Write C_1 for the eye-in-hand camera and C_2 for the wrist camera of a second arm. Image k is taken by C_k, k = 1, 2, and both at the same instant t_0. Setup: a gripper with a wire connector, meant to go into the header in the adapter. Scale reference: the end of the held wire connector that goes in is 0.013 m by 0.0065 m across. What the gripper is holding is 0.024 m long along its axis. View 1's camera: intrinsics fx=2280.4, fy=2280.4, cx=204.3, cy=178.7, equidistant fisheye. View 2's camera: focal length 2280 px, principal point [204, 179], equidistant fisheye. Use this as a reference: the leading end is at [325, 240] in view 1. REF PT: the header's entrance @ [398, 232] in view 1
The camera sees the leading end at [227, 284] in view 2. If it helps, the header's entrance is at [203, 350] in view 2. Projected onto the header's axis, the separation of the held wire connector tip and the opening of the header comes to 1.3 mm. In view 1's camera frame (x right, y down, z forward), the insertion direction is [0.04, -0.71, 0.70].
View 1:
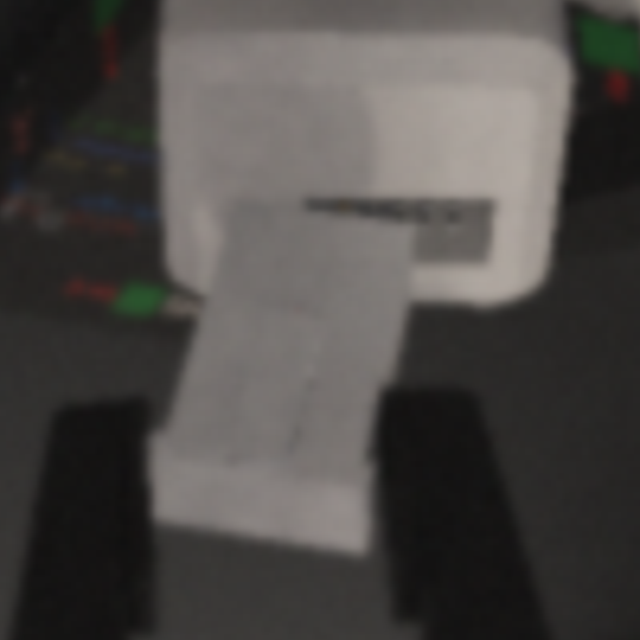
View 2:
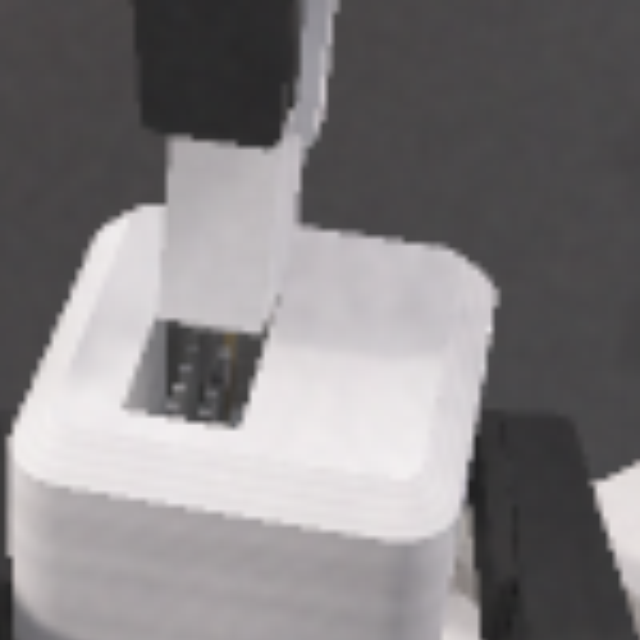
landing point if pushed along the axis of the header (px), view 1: [325, 227]
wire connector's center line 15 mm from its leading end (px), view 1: [284, 399]
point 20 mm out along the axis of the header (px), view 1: [403, 451]
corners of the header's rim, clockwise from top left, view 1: [305, 196], [496, 199], [488, 267], [304, 264]
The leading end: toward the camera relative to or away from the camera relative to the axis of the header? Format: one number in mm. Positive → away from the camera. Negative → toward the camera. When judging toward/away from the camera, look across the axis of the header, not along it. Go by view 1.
-0.6
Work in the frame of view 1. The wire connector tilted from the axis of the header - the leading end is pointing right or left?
right
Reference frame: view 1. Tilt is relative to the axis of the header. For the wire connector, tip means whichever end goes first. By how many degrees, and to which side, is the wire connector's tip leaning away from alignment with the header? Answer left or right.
10 degrees, right
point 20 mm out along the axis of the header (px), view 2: [217, 68]
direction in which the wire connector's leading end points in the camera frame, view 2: [-0.08, 0.91, 0.40]
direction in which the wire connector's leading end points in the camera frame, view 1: [0.22, -0.70, 0.68]
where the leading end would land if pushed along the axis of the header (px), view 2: [226, 301]
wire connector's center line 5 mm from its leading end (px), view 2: [233, 212]
